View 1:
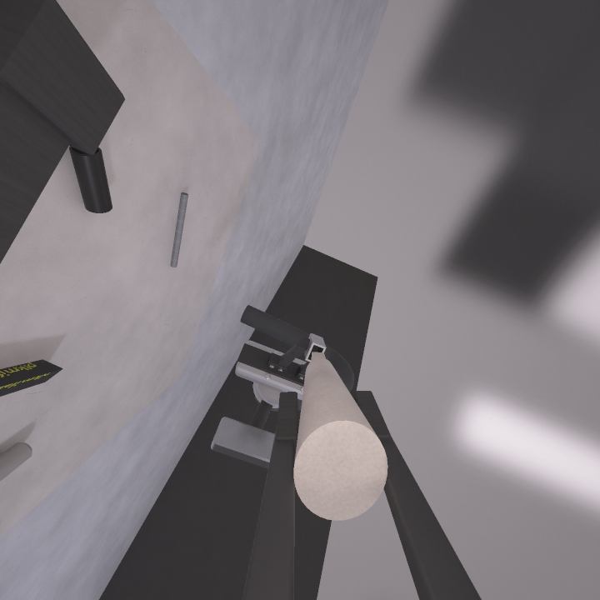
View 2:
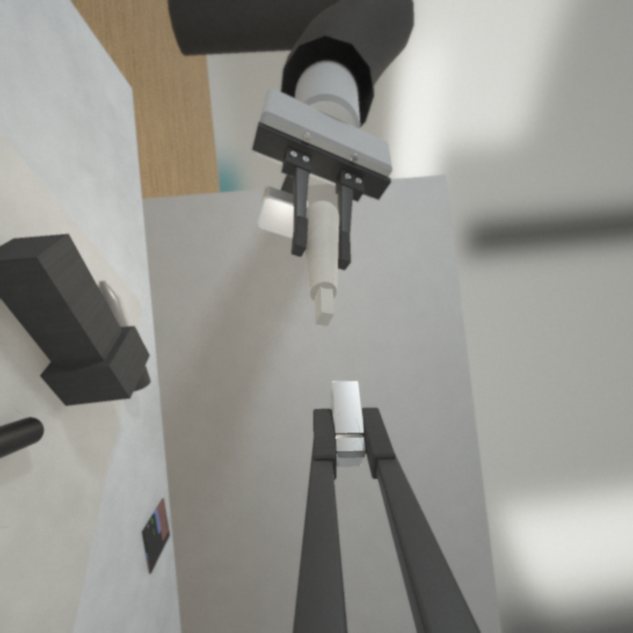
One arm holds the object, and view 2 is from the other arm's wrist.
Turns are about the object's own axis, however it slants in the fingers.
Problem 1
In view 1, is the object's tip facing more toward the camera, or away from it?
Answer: away
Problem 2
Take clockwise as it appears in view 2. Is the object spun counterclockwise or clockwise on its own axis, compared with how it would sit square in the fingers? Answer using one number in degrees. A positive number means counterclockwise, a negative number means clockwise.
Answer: 5
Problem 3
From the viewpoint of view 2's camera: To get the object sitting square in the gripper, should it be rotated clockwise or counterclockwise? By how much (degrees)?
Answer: clockwise, 5°
